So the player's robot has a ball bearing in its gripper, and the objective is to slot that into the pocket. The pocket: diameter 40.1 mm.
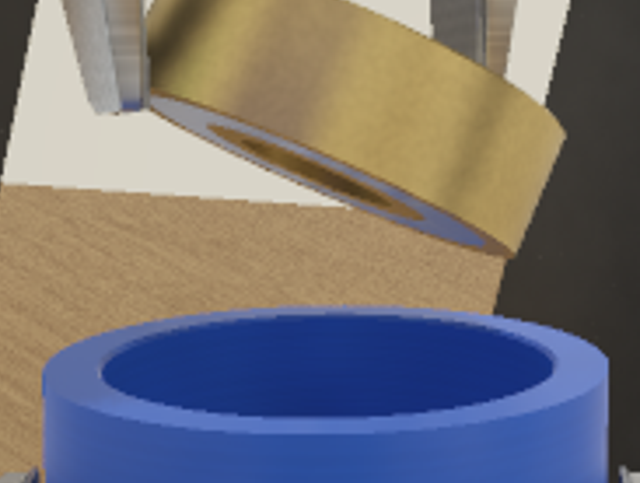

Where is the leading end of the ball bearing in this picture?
[316, 173]
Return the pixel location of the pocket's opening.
[331, 359]
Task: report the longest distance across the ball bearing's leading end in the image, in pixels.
433
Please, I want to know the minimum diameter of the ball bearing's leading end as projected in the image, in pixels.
40
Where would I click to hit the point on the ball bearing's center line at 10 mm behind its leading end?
[359, 75]
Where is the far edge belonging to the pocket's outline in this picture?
[330, 314]
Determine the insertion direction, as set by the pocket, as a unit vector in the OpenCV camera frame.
[-0.01, 0.99, 0.13]
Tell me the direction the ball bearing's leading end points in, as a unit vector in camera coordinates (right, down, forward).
[-0.38, 0.92, -0.12]
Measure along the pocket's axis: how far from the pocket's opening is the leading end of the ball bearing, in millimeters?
16.1 mm
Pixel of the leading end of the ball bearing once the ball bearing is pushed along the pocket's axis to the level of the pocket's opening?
[317, 345]
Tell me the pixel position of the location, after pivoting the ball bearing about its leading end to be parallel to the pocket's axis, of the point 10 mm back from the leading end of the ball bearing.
[316, 64]
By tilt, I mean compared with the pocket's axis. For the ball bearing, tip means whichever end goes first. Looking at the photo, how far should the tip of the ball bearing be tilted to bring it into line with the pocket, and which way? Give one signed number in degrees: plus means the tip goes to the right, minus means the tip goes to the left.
23°
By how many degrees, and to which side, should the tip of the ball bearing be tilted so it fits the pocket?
23° to the right
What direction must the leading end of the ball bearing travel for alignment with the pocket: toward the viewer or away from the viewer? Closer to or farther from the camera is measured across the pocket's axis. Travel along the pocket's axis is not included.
toward
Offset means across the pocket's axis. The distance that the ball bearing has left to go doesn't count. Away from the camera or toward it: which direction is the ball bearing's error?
Away from the camera.
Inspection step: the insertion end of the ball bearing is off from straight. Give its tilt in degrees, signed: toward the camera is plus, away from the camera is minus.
12°
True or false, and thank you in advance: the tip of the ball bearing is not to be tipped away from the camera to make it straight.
False
